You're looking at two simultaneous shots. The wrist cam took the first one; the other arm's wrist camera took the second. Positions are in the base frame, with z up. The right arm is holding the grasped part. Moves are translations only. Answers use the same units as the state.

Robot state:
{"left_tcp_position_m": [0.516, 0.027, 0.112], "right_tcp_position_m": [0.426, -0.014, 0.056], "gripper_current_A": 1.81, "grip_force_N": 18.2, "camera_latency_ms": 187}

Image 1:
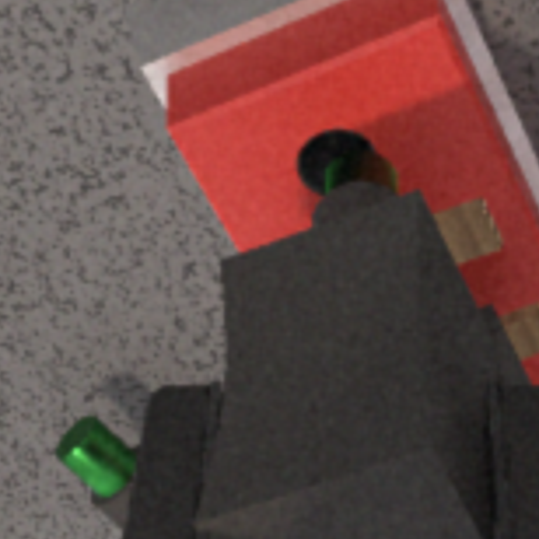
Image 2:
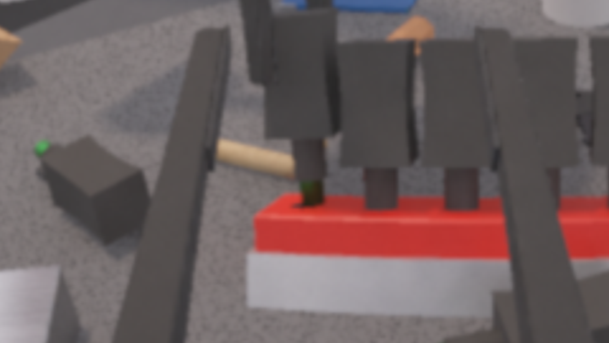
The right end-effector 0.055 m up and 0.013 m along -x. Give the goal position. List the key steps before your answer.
Now at [0.426, -0.014, 0.056]
Move by [-0.013, 0.000, 0.055]
x: 0.426 - 0.013 = 0.413
y: -0.014 + 0.000 = -0.014
z: 0.056 + 0.055 = 0.111
=> [0.413, -0.014, 0.111]
